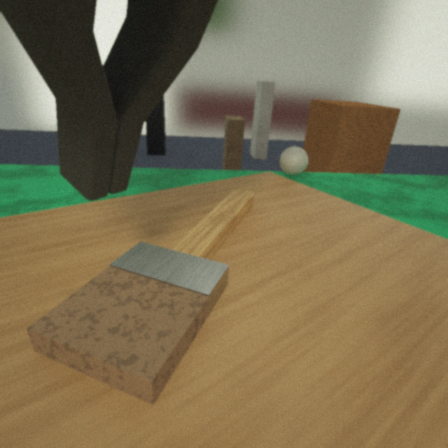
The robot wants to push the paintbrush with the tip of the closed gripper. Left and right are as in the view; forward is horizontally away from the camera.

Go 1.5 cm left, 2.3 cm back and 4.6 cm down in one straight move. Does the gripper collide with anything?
No
